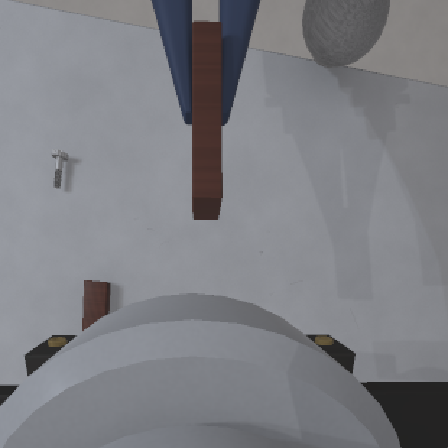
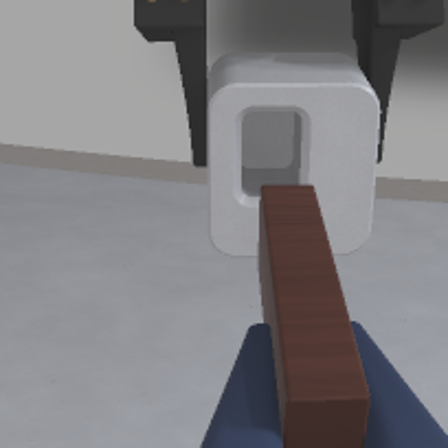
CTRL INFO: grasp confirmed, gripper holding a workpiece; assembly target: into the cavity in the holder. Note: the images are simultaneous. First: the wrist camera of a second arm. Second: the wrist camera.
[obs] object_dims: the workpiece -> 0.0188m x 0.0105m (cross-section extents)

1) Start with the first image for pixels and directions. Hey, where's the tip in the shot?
(206, 209)
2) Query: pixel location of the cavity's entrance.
(206, 314)
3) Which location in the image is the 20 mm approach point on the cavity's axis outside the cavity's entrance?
(206, 261)
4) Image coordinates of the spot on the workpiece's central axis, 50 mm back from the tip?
(206, 79)
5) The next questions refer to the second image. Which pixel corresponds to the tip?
(285, 226)
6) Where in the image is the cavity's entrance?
(271, 158)
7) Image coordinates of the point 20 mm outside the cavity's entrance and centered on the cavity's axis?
(278, 193)
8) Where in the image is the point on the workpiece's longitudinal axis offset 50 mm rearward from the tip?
(313, 388)
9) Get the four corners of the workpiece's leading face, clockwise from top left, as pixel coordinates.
(259, 184), (314, 183), (309, 267), (257, 267)
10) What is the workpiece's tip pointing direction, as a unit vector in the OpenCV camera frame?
[0.00, -0.27, 0.96]
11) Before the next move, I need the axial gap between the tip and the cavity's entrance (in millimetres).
39.2 mm
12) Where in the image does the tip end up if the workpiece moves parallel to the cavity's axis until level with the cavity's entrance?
(271, 150)
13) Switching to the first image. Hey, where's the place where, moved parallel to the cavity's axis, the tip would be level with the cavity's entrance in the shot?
(206, 313)
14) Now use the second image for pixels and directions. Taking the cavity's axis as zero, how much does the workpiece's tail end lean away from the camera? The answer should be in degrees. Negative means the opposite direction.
0
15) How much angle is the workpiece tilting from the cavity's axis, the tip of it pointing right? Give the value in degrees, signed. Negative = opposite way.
0
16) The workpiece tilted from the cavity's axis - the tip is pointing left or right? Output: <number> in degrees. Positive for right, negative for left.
0
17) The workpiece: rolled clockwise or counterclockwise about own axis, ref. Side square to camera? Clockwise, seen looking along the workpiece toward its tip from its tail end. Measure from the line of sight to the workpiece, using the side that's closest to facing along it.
clockwise
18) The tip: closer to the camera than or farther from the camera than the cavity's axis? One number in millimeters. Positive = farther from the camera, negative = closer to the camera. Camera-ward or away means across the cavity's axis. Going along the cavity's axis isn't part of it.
-1.9
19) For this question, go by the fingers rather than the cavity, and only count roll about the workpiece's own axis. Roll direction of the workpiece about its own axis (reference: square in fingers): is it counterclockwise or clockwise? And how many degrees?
0°
